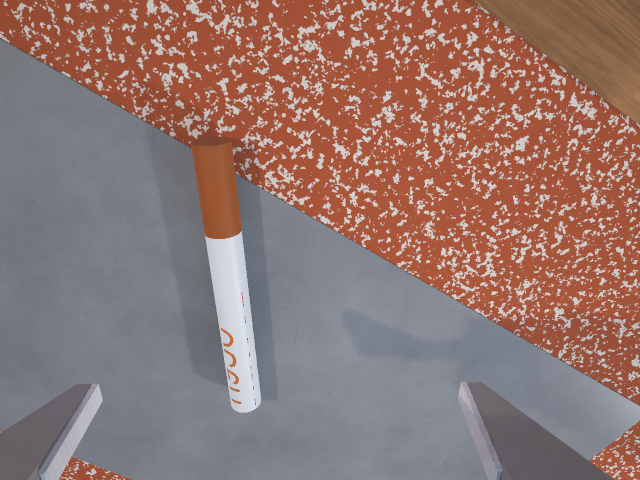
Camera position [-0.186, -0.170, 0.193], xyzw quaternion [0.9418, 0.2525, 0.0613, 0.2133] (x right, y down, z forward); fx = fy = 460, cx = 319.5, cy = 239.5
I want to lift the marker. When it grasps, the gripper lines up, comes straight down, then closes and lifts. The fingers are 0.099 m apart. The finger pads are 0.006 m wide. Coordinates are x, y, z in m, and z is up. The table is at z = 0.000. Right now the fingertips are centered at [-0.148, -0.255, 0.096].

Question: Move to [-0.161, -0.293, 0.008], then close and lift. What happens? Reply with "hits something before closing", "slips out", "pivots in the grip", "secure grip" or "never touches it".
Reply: secure grip

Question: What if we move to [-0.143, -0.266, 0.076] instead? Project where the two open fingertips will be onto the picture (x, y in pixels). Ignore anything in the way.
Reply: [132, 372] and [435, 371]

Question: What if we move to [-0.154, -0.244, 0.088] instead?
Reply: [105, 337] and [458, 335]
